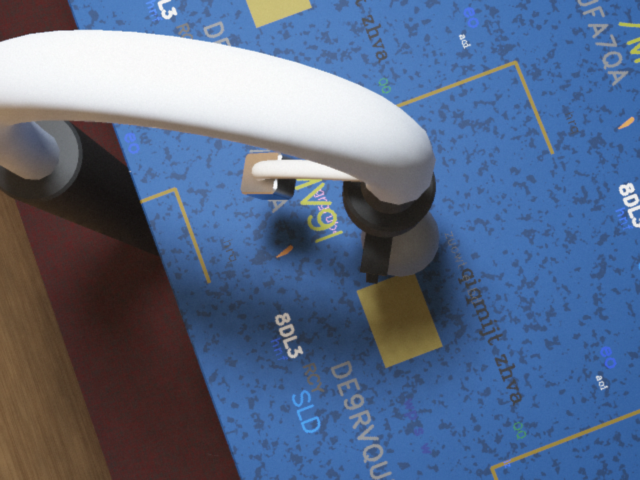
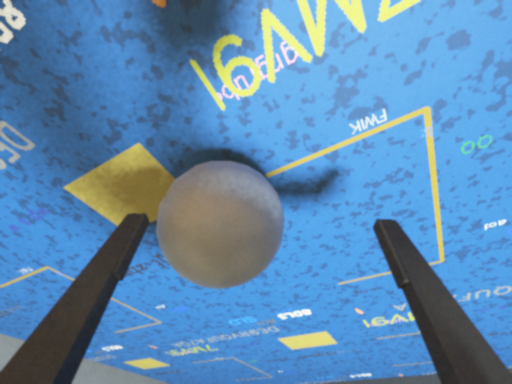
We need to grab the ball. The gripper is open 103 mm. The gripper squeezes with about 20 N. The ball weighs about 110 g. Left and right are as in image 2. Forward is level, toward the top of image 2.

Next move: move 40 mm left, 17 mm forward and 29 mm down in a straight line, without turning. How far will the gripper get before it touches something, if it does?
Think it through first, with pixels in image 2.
Path of the gripper's tip: (260, 219) to (181, 151)
Height above the table: 53 mm to 24 mm
Nothing is in the way.
Answer: All the way
